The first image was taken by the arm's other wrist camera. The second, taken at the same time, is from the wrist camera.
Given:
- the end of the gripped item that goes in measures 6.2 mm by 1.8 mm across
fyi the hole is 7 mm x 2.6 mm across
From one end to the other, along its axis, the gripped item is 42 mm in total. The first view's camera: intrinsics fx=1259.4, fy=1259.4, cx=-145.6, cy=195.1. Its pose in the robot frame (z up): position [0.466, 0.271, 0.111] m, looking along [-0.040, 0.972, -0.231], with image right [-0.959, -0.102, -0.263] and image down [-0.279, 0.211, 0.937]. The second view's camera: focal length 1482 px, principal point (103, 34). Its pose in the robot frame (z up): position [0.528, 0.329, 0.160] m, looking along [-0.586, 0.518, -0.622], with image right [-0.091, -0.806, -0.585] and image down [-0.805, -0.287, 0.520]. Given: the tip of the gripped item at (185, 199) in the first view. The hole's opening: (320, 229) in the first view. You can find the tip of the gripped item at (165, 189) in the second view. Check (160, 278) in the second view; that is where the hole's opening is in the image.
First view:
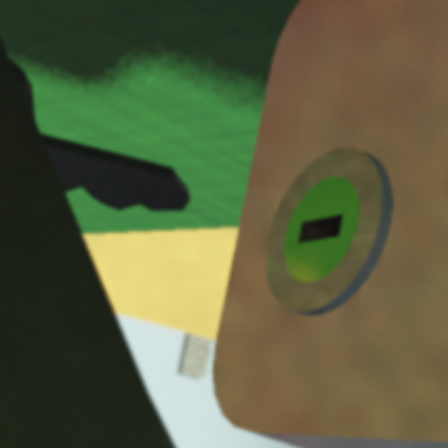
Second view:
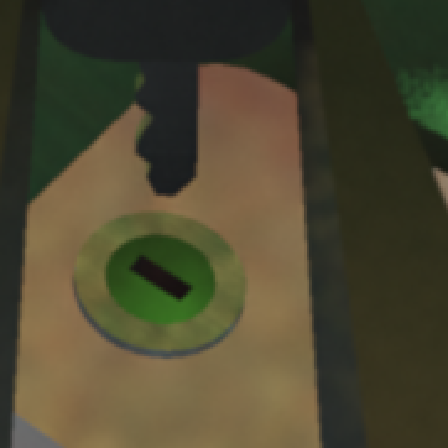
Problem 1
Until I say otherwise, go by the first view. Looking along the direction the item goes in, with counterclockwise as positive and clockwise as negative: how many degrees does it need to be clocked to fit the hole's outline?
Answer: -34.3°
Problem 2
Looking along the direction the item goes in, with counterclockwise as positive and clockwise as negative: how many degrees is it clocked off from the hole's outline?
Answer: 34.3°
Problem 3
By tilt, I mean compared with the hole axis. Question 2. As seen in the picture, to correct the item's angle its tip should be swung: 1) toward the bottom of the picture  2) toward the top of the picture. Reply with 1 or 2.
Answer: 1
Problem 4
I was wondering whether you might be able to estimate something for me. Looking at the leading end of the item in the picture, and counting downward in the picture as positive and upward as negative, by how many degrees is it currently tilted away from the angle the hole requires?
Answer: -5.7°
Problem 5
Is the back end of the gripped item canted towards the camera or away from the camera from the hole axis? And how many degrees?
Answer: Away, 2.9°
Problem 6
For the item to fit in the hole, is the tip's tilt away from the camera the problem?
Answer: No
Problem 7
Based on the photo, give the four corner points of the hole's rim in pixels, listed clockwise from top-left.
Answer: (302, 222), (343, 213), (339, 236), (298, 244)
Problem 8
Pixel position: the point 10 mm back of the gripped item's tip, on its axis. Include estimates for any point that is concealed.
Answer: (98, 177)
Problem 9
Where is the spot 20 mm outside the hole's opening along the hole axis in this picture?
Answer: (164, 170)
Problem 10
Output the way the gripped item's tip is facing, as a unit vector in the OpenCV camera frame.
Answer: [0.96, 0.23, 0.19]
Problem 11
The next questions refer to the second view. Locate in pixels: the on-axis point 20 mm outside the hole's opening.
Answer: (182, 156)
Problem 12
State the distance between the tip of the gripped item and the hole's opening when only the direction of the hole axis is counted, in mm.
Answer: 17 mm
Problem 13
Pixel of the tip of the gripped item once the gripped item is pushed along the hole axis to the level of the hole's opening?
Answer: (148, 290)
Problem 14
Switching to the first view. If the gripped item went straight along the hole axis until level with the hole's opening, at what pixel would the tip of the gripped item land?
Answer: (316, 248)
